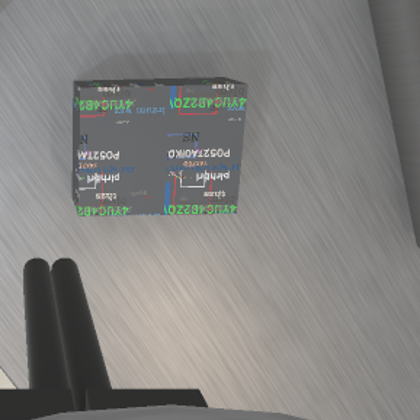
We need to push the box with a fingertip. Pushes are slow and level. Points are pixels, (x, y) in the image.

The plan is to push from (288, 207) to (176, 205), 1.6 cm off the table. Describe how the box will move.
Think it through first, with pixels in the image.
In the image, it goes mostly left.
The center of mass is at (152, 145).
The push's line passes below the center of mass.
Pushing left, below the center of mass, turns it clockwise.
Answer: It slides, and turns clockwise by about 20° (seen from above).
